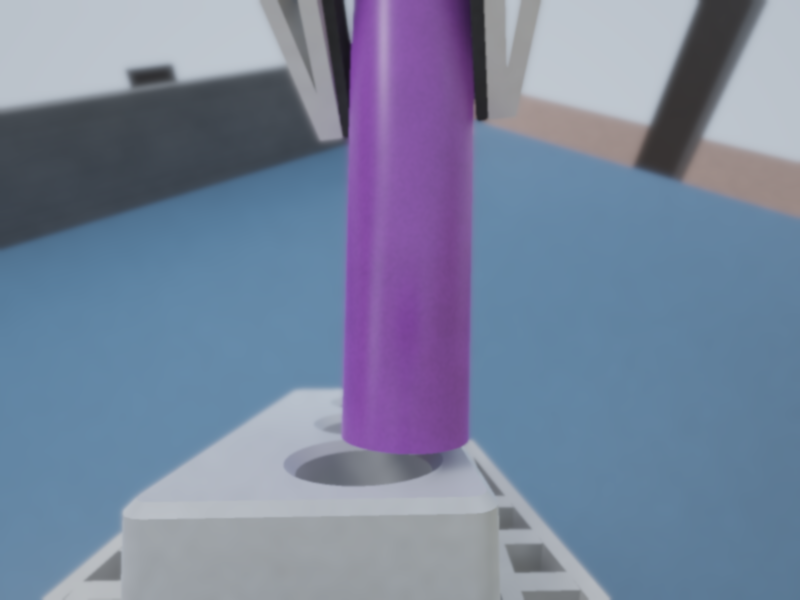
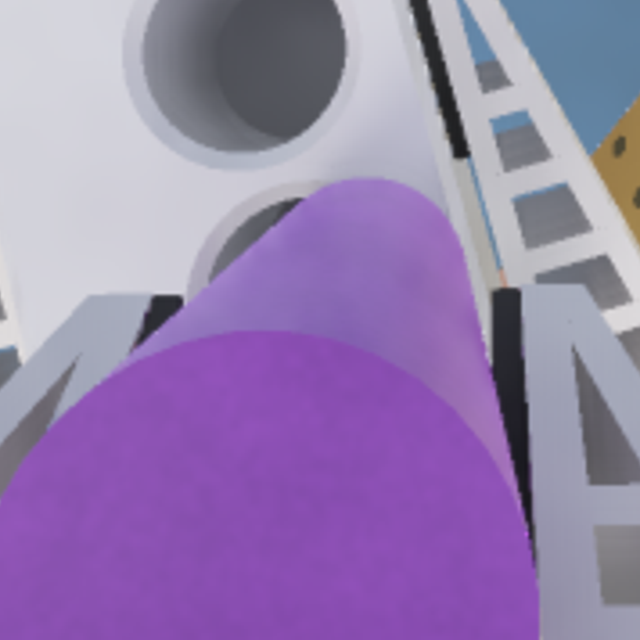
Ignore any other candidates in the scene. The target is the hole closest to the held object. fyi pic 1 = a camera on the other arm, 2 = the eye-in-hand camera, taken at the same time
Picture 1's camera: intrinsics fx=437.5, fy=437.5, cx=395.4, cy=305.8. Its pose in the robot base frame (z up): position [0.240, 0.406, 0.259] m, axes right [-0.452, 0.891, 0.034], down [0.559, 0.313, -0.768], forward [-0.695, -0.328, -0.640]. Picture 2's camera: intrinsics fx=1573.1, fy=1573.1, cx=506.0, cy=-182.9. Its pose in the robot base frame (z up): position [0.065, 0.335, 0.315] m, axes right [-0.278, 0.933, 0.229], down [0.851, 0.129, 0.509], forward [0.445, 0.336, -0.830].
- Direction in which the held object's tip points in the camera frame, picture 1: [-0.02, 1.00, -0.04]
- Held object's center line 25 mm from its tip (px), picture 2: (355, 312)
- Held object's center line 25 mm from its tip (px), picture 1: (407, 301)
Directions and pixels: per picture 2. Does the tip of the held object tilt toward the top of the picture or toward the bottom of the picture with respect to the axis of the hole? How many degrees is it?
0 degrees
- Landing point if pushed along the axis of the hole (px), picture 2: (367, 278)
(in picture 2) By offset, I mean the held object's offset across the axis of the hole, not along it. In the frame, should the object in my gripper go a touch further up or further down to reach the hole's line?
down
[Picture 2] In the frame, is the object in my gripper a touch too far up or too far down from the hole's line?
up
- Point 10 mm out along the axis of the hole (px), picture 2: (298, 318)
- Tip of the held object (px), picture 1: (404, 435)
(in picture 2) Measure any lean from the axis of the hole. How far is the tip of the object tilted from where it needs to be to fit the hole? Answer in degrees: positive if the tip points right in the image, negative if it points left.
-2°
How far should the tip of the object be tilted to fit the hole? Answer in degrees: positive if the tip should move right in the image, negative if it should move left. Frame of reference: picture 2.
+2°
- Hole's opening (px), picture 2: (307, 305)
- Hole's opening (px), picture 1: (364, 457)
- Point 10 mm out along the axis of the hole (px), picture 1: (363, 402)
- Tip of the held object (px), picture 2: (365, 282)
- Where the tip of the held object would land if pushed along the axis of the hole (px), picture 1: (405, 455)
